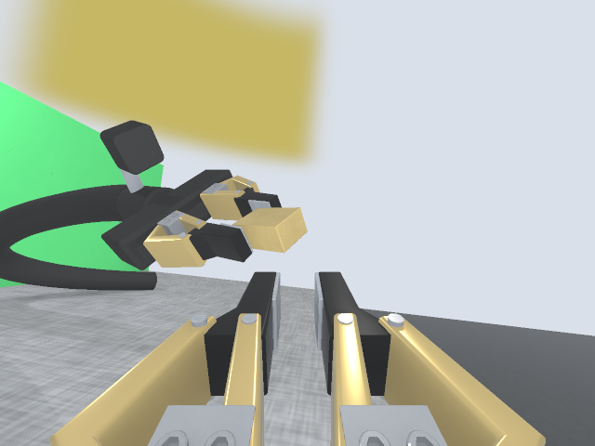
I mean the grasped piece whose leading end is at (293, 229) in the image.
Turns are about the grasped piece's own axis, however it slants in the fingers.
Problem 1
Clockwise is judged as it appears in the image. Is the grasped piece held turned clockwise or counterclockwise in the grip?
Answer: clockwise
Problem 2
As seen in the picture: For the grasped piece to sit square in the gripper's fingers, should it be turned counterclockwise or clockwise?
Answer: counterclockwise
